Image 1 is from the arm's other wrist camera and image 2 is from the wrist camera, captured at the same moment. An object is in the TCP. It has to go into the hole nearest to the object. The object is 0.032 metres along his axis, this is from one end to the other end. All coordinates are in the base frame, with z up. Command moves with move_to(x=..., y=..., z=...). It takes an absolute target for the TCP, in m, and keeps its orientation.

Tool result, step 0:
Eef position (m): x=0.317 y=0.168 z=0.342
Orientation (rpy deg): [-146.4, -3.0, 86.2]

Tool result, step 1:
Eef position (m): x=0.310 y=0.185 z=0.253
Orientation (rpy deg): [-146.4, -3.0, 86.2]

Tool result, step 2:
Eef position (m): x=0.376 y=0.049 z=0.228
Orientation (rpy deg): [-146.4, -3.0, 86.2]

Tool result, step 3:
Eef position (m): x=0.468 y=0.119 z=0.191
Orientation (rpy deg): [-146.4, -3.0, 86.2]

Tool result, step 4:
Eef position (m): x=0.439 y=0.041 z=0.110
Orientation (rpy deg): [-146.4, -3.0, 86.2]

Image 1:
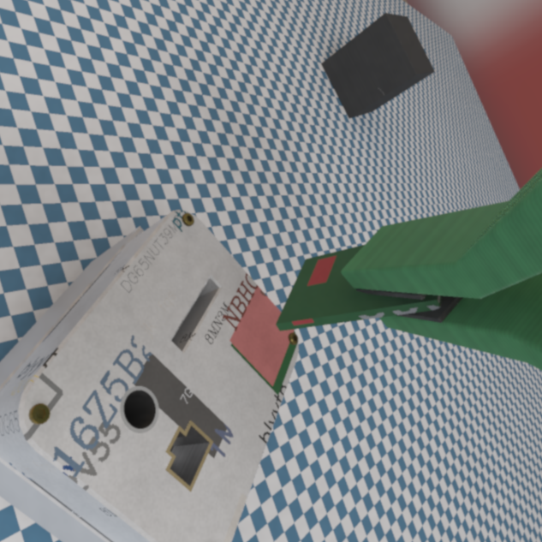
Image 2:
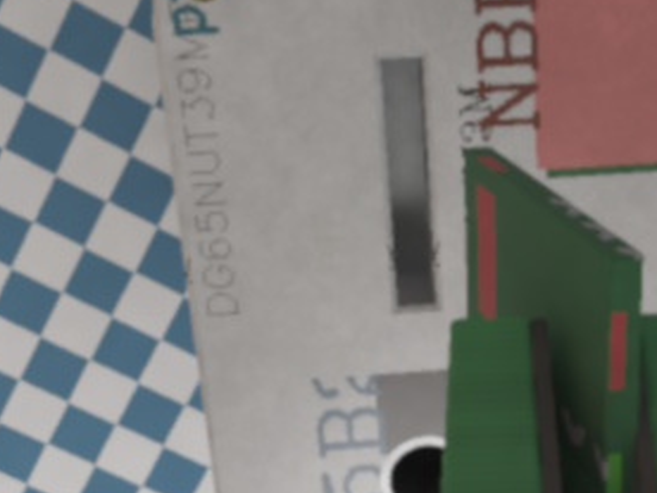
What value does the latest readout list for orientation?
[-146.4, -3.0, 86.2]

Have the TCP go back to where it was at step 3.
move_to(x=0.468, y=0.119, z=0.191)
